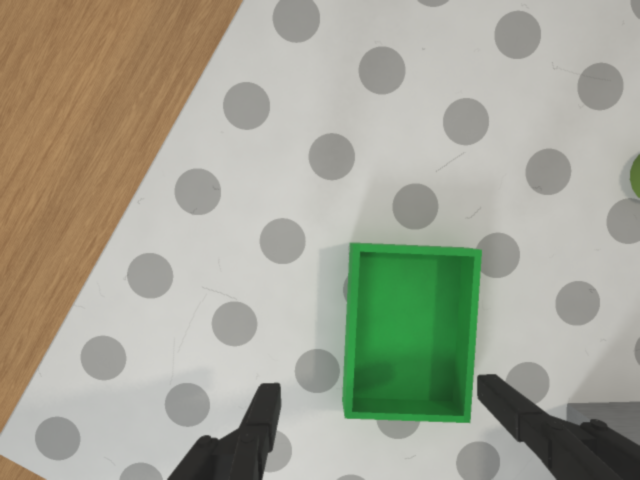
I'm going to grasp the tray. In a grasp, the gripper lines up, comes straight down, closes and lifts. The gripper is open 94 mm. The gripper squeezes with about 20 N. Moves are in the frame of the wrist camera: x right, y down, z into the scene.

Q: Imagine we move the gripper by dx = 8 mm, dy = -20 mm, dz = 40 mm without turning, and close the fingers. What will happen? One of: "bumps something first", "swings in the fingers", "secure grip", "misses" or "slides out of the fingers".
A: bumps something first
